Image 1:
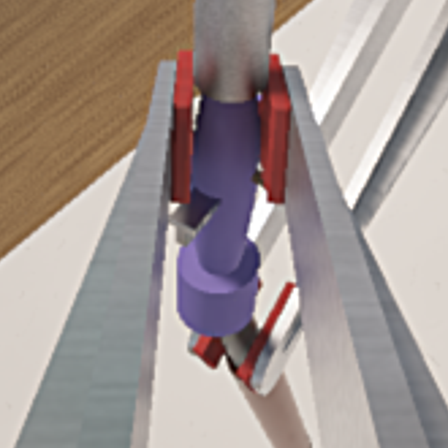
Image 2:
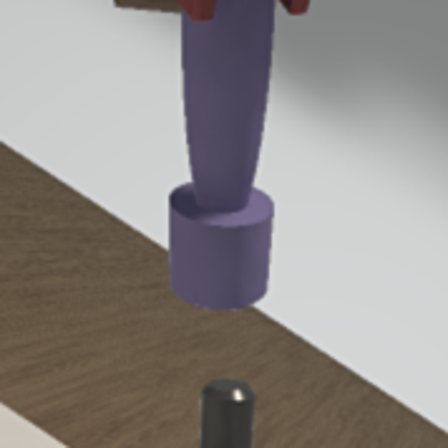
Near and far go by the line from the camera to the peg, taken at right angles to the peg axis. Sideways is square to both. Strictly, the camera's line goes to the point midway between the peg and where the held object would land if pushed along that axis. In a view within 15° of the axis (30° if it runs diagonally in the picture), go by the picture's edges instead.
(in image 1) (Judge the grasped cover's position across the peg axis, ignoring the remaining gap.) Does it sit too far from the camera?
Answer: No.
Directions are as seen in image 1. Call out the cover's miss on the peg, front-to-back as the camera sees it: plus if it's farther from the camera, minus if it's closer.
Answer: -3.2 mm
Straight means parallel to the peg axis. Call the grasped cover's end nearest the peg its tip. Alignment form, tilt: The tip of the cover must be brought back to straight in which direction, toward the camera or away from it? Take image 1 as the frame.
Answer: The tip must be brought back 10° away from the camera.
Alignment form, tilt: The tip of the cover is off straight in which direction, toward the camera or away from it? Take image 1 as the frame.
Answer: The tip is off straight by 10° toward the camera.
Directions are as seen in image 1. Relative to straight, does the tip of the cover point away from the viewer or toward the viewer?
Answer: toward
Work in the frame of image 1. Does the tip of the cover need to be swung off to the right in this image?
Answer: Yes.
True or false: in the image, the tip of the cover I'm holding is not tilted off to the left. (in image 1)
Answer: False
